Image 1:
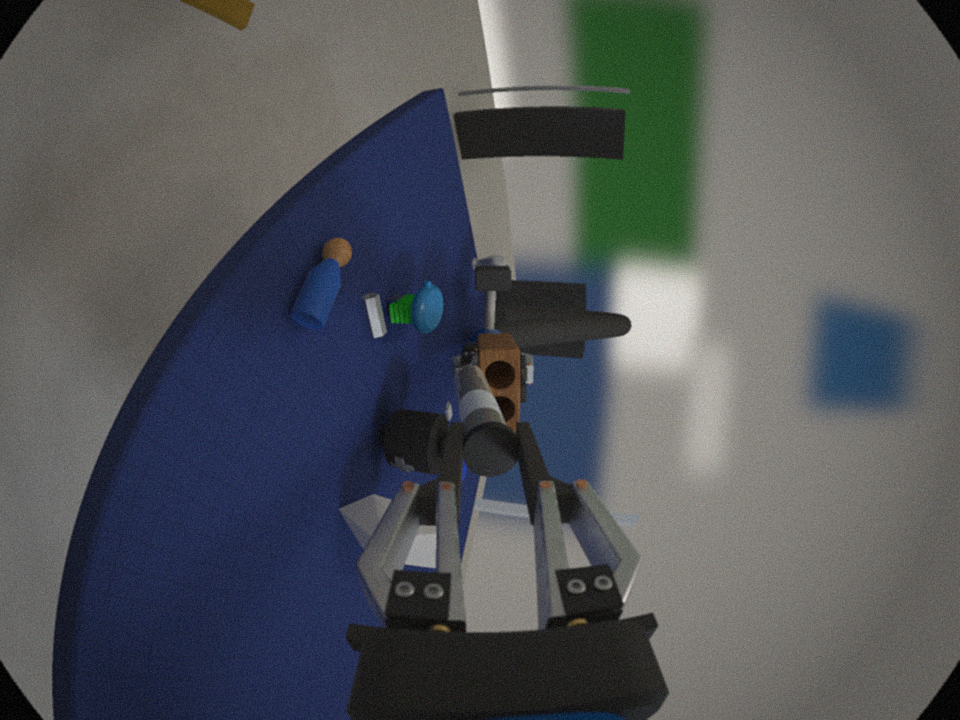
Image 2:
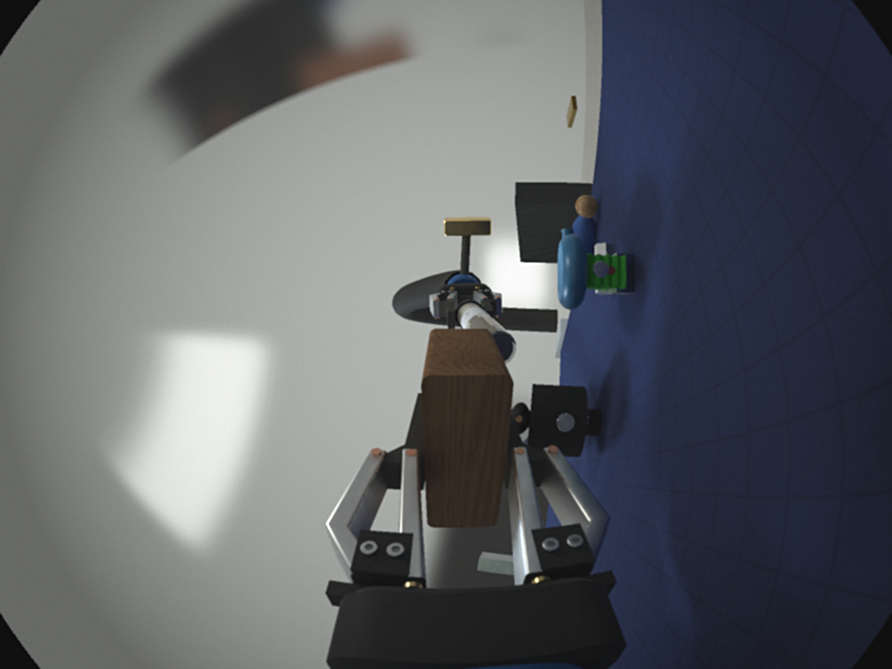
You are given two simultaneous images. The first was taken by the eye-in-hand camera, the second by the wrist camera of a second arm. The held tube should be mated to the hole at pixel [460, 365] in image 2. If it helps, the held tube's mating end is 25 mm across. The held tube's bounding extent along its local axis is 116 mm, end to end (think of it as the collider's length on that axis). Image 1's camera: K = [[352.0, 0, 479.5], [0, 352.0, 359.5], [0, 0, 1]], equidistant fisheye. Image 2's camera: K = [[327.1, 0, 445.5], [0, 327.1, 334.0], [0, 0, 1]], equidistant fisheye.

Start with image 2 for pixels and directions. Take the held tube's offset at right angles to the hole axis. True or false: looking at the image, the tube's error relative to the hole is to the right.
True
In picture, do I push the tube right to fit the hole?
No
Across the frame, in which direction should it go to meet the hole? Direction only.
left
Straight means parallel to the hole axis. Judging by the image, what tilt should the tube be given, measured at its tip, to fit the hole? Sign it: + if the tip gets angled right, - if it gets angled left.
-6°
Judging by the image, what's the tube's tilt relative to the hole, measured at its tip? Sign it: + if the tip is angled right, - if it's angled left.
6°
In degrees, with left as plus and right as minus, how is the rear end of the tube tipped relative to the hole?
+6°
